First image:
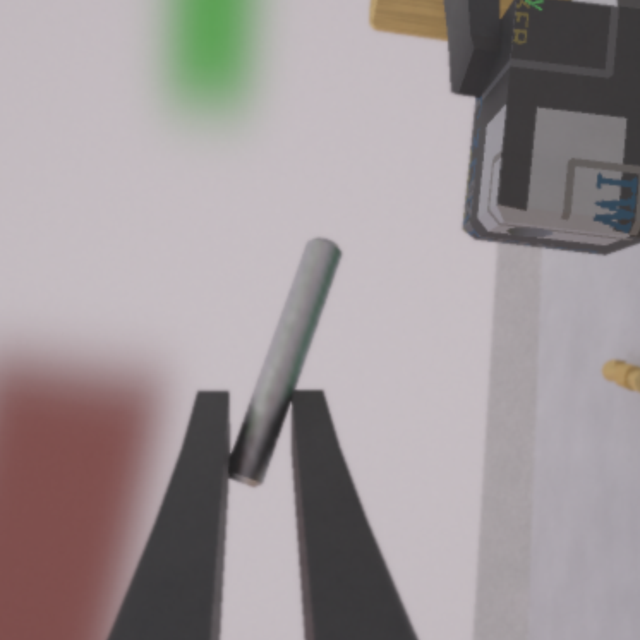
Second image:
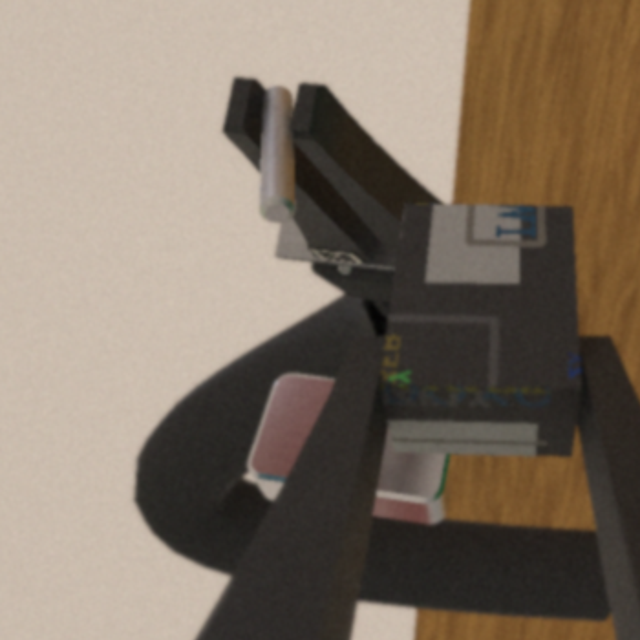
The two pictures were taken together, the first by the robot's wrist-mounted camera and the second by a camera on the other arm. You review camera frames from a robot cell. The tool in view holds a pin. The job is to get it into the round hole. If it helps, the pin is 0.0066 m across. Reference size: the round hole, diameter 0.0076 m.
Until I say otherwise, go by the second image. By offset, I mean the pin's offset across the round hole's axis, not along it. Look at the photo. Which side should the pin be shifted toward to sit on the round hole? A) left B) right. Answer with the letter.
B
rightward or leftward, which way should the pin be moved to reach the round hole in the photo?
rightward
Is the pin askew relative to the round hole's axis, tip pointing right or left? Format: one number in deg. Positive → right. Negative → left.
10
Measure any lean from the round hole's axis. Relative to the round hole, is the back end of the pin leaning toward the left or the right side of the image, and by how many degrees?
Toward the left side, 10 degrees
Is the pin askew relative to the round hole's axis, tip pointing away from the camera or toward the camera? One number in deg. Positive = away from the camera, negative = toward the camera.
-11
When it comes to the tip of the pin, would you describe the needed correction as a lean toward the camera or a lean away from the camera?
Away
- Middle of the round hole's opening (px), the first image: [529, 232]
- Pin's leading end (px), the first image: [326, 243]
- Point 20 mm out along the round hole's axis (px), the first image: [518, 348]
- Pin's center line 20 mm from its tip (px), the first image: [289, 349]
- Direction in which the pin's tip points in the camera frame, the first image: [0.33, -0.92, 0.21]
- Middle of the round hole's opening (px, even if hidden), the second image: [457, 247]
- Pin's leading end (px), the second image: [277, 213]
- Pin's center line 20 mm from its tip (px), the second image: [277, 153]
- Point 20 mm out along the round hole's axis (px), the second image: [463, 171]
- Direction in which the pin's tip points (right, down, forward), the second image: [0.18, 0.65, -0.74]
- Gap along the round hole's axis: 5 mm
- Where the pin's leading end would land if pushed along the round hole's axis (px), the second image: [271, 235]
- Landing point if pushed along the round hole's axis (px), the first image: [330, 212]
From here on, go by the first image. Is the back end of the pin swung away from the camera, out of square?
No
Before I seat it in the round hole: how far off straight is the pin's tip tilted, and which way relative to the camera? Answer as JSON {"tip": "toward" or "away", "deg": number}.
{"tip": "away", "deg": 11}
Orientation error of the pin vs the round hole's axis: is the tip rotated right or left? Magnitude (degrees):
Right, 11°
